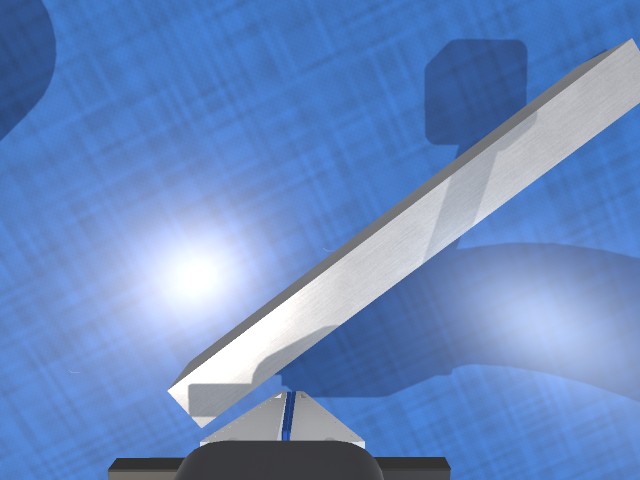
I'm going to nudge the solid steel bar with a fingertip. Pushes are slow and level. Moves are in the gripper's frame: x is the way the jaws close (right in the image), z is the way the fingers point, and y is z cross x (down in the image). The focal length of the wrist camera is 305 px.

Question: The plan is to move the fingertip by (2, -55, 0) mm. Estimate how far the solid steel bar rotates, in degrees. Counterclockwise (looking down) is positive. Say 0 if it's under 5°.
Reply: -14
